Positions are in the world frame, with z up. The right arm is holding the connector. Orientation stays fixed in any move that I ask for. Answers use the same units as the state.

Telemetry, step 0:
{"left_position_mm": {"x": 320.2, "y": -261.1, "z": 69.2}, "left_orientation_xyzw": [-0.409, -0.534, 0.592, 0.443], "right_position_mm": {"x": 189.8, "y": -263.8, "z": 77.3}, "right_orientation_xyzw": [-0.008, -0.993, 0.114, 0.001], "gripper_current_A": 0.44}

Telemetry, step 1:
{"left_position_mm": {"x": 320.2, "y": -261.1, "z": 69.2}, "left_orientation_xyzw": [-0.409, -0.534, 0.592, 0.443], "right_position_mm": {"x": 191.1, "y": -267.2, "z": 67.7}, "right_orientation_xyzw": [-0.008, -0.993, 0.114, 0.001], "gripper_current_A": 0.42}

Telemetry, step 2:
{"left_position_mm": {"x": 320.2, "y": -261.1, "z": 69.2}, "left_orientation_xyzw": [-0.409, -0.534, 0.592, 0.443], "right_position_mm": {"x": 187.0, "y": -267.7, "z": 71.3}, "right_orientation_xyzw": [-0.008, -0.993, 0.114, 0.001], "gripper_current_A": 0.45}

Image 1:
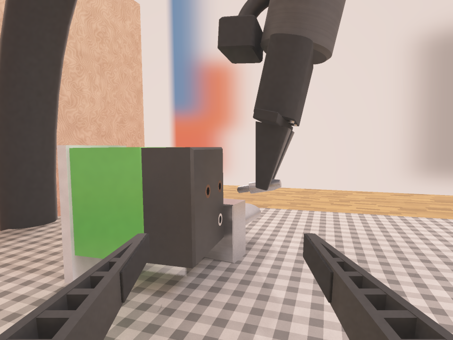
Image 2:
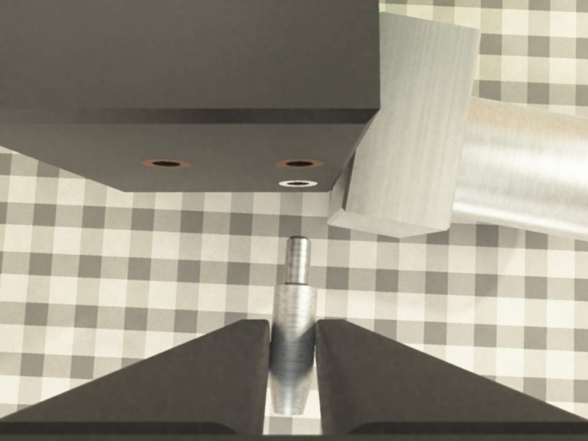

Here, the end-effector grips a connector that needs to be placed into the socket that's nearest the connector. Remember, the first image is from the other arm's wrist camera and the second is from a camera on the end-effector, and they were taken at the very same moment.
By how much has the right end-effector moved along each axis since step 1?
{"x": -4.1, "y": -0.5, "z": 3.6}
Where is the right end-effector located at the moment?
{"x": 187.0, "y": -267.7, "z": 71.3}
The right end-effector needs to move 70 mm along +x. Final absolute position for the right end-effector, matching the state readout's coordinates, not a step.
{"x": 257.0, "y": -267.7, "z": 71.3}
